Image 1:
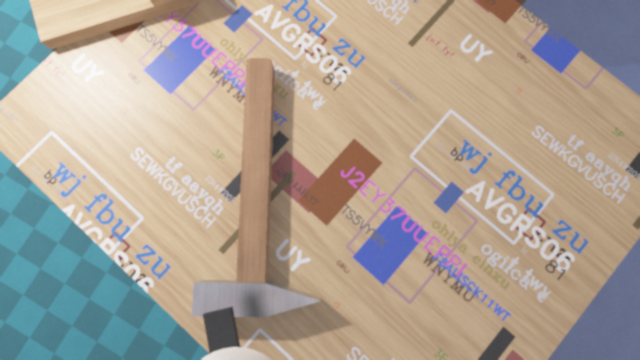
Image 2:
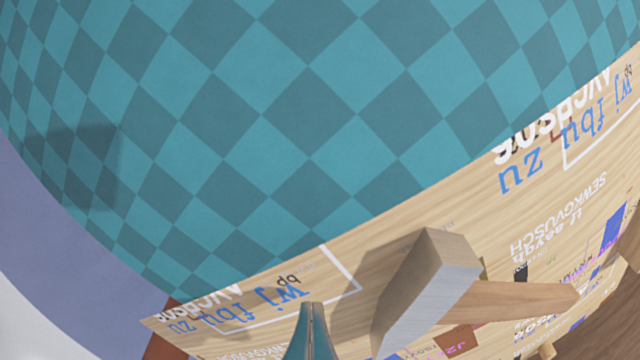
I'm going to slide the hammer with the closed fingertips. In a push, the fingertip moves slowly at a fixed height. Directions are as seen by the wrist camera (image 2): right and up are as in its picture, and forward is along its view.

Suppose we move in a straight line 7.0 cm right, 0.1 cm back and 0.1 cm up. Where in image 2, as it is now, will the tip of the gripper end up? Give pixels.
(453, 292)

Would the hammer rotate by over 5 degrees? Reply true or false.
true
